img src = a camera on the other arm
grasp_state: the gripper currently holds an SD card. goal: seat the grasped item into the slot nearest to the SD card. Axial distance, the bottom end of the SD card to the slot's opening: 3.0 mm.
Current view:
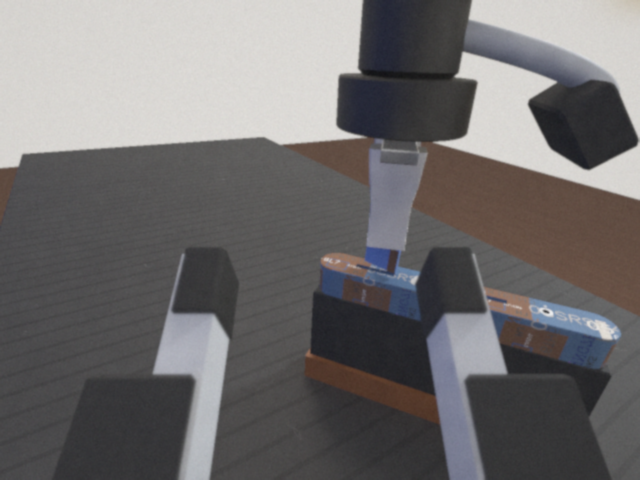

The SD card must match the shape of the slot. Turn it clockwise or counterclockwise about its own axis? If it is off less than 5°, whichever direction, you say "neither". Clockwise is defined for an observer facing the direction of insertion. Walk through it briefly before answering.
Across its bottom, its midline runs from (365, 260) to (395, 273)
Matched to the slot, that would run from (362, 262) to (397, 271)
So it's rolled about 20° clockwise
Answer: counterclockwise
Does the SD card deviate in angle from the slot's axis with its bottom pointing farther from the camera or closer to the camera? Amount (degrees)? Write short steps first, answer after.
If it were straight, the SD card would be seen about 60° from end-on
It's seen about 64° from end-on
Its top leans 64 - 60 = 4° farther from the camera, so its bottom points closer to the camera
Answer: 4° closer
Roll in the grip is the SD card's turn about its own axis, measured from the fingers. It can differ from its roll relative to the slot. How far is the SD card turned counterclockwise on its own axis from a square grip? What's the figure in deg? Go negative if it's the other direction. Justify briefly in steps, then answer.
Across its bottom, its midline runs from (365, 260) to (395, 273)
Square in the fingers, that would run from (362, 263) to (398, 270)
So it's rolled about 32° clockwise
Answer: -32
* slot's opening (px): (375, 269)
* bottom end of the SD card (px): (380, 266)
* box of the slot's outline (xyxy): [355, 263, 395, 276]
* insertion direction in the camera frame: [-0.05, 0.89, 0.45]
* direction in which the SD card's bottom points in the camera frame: [-0.10, 0.91, 0.39]
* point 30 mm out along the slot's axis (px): (380, 229)
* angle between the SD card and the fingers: 5°
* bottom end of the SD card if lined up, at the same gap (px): (375, 266)
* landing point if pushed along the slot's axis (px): (379, 270)
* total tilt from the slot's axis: 5°
